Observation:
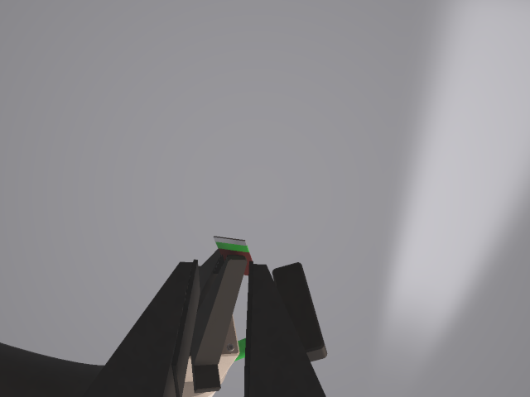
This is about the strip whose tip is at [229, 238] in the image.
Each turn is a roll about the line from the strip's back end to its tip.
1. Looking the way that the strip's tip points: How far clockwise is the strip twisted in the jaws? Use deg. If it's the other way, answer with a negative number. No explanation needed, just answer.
-28

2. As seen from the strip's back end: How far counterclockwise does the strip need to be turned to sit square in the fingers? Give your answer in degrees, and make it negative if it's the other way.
-28
